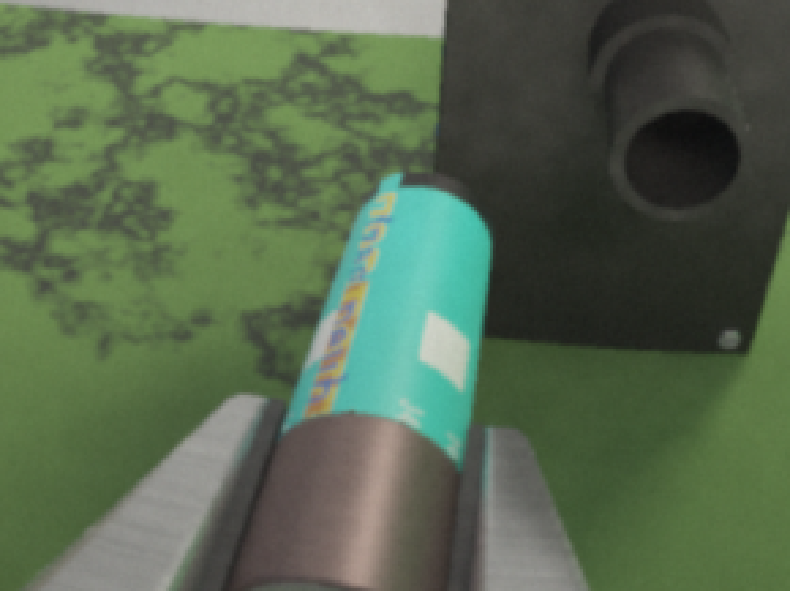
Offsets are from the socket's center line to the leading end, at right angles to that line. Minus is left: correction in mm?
30 mm

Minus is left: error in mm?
-30 mm

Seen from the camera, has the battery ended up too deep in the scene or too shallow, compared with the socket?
Too shallow

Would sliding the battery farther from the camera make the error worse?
No

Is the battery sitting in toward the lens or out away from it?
in
